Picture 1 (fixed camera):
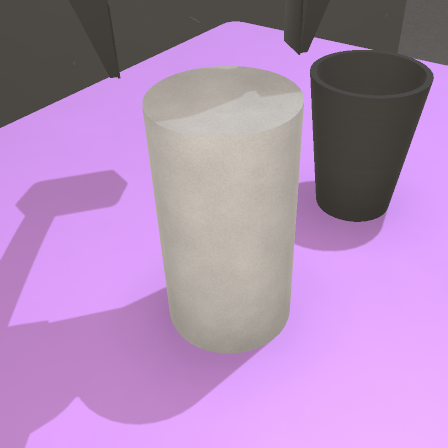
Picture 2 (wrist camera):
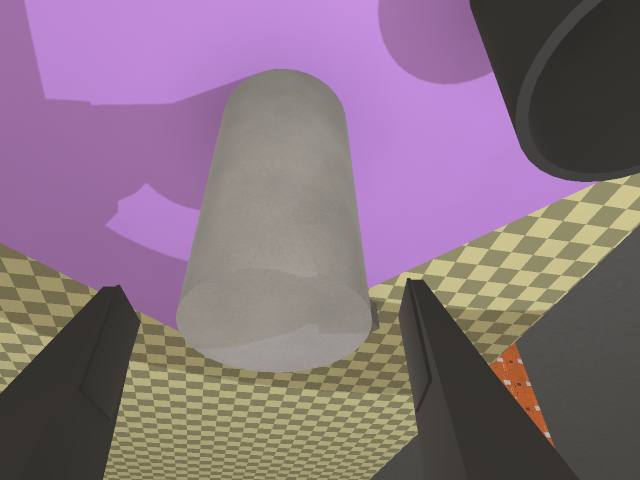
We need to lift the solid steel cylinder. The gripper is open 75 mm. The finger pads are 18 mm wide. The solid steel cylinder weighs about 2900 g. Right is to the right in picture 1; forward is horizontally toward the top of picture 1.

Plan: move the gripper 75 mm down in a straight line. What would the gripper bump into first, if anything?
The solid steel cylinder
